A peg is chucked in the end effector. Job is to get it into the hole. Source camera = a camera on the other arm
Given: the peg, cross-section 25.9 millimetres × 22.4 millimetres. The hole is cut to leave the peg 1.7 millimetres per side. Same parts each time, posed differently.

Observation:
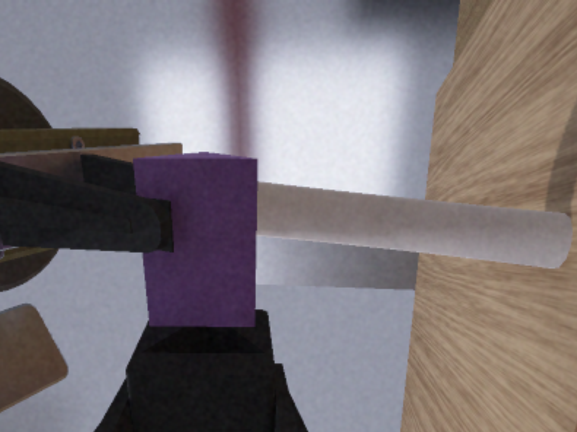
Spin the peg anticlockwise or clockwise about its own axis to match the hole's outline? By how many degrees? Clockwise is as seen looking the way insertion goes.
1° anticlockwise
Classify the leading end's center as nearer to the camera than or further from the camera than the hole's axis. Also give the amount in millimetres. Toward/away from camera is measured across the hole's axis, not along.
2.5 mm nearer
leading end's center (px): (204, 314)
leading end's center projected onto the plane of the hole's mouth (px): (205, 341)

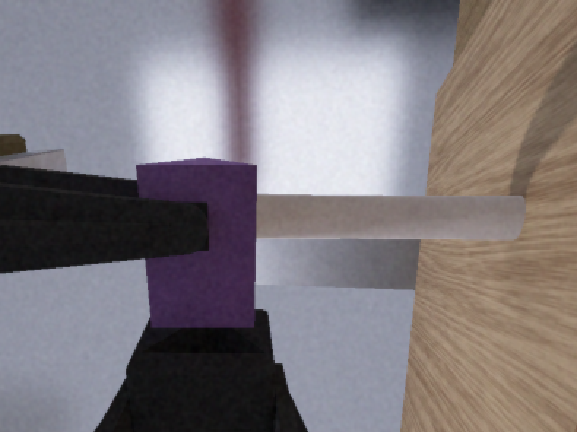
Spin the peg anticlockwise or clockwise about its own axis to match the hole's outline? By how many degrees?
0°
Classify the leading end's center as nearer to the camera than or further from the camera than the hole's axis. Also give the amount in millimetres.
0.0 mm
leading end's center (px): (205, 316)
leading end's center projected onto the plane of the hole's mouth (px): (205, 337)

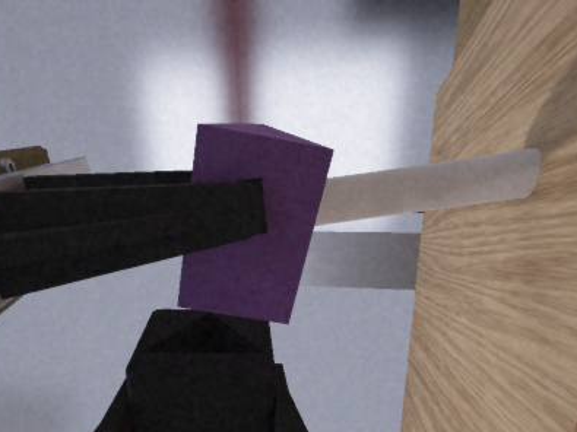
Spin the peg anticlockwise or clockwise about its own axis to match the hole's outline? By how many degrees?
0°
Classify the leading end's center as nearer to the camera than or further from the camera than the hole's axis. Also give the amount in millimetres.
8.2 mm nearer
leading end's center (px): (234, 301)
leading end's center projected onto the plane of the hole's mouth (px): (234, 350)

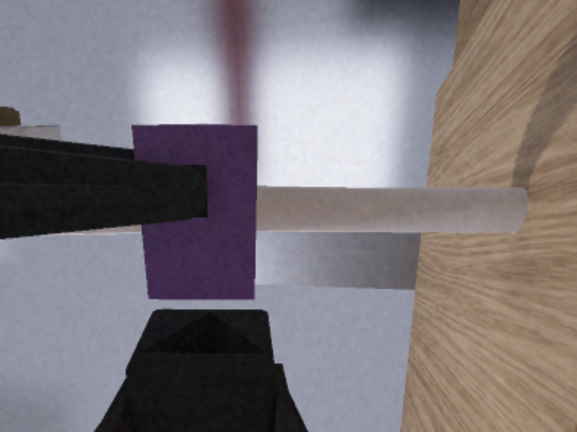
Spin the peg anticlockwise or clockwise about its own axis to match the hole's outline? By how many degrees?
0°
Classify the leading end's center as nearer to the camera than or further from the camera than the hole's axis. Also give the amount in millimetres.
0.3 mm nearer
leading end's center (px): (203, 289)
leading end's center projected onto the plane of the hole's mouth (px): (205, 337)

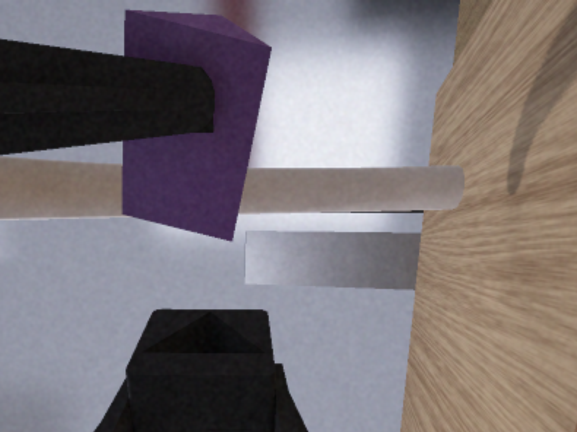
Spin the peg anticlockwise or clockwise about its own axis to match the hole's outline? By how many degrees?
6° anticlockwise
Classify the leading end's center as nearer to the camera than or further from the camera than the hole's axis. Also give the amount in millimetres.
0.7 mm further
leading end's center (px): (184, 214)
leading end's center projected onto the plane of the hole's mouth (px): (191, 336)

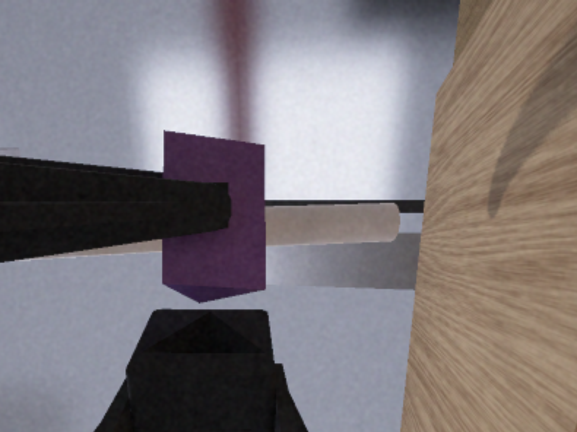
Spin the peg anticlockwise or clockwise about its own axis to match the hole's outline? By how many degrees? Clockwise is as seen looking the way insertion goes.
16° clockwise
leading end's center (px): (209, 293)
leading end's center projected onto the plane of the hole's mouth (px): (210, 337)
